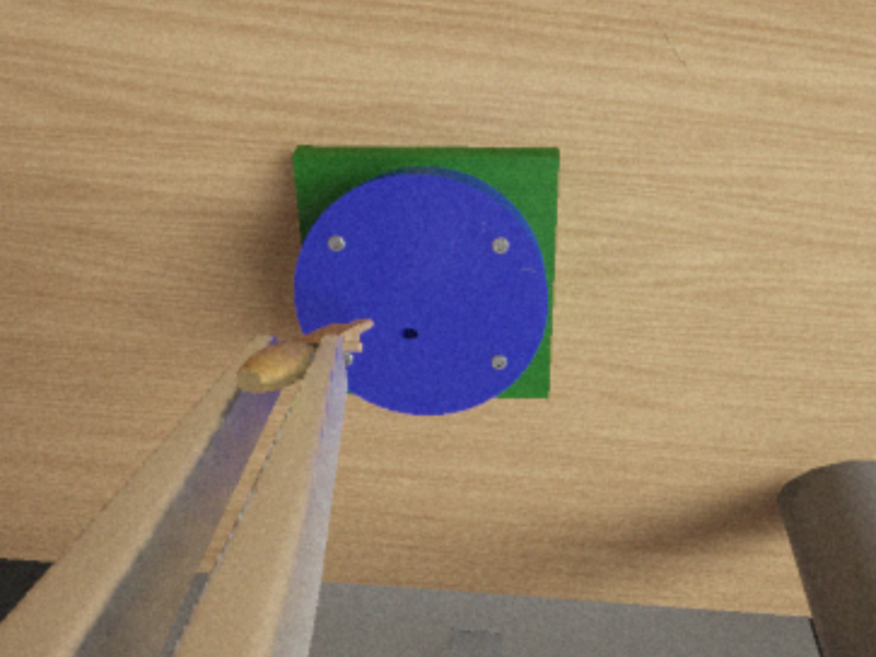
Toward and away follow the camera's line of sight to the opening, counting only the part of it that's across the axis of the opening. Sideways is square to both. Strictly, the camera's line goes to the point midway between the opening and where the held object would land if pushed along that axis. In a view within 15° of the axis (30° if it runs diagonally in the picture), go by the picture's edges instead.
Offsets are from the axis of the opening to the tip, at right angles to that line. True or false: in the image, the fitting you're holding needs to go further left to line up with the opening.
False
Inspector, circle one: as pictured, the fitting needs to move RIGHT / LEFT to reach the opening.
Right
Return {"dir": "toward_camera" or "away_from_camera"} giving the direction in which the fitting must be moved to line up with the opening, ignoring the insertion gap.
{"dir": "away_from_camera"}
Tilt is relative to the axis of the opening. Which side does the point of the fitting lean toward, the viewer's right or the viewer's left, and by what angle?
The viewer's right, 9°
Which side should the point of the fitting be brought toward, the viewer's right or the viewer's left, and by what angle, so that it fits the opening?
The viewer's left, 9°
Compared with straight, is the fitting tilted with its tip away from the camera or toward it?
It's tilted with its tip away from the camera.
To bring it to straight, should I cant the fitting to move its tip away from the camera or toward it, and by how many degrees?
Tip toward the camera, 9°
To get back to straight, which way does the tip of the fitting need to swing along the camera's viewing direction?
Toward the camera
